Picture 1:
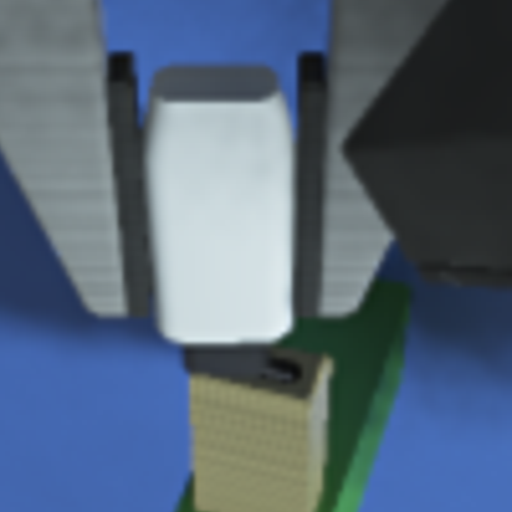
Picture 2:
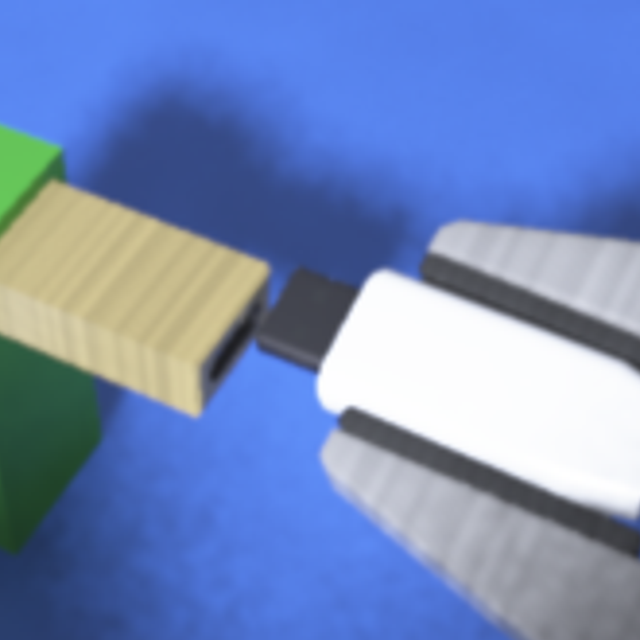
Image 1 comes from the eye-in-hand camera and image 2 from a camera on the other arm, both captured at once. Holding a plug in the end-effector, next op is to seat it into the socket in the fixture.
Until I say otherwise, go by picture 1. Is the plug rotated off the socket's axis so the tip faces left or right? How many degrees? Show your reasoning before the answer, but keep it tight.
Tip at (225, 367)
30 mm back along its center line: (216, 129)
If it were straight, that would be at (219, 122)
The difference has a component of 2.8 px left
At about 12.37 px/mm, that's 2.8 / 12.37 = 0.2 mm
Its back end leans asin(0.2 / 30) = 0° that way
Answer: 0°
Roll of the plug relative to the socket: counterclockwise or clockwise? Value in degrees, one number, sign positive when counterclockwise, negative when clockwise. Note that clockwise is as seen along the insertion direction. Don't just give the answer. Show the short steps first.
Across its tip, its midline runs from (183, 367) to (267, 367)
Matched to the socket, that would run from (185, 358) to (266, 377)
So it's rolled about 17° counterclockwise
Answer: +17
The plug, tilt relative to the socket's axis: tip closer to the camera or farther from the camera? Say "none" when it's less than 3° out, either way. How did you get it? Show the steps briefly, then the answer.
If it were straight, the plug would be seen about 41° from end-on
It's seen about 40° from end-on
Its back end leans 41 - 40 = 1° closer to the camera, so its tip points farther from the camera
Answer: none
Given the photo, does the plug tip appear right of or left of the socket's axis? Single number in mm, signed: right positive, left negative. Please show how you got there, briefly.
Tip at (225, 367), socket at (259, 365)
Gap along the axis ≈ 2.7 mm
Pushed straight in, it lands at (226, 385)
Its miss has a component of 33.6 px left
Scale that way ≈ 10.1 px/mm
Offset = 33.6 / 10.1 = 3.3 mm
Answer: -3.3
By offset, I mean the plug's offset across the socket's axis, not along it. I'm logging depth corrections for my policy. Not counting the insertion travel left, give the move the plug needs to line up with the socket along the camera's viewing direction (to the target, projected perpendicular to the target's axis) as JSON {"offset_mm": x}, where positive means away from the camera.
{"offset_mm": 2.7}
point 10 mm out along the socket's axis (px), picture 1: (259, 294)
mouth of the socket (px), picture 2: (236, 342)
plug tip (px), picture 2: (277, 307)
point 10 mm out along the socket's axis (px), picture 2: (340, 385)
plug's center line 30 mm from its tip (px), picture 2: (608, 440)
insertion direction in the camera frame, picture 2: [-0.88, -0.41, 0.24]
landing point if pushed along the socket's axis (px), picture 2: (248, 295)
